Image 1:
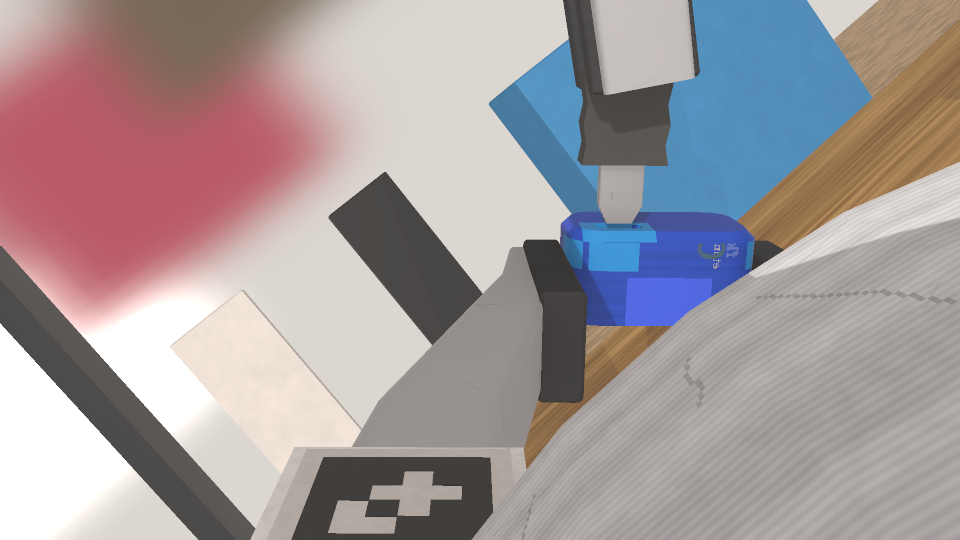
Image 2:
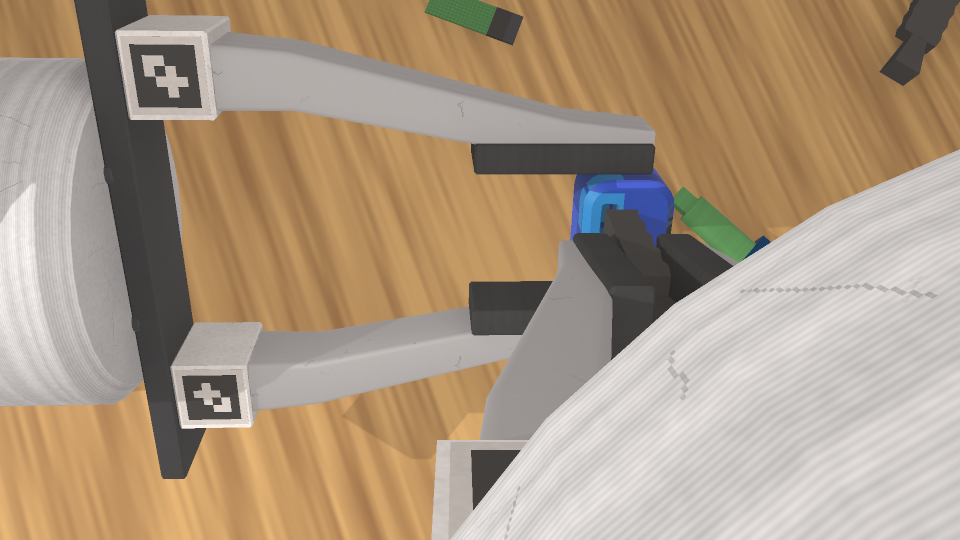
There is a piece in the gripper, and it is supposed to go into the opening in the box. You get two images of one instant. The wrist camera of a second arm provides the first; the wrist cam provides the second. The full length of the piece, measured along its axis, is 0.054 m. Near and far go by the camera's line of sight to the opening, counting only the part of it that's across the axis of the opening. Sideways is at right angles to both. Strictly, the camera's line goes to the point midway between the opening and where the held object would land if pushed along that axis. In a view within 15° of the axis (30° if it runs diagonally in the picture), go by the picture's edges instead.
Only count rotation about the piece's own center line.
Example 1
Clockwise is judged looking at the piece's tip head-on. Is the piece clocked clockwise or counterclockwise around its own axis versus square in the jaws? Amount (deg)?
0 deg
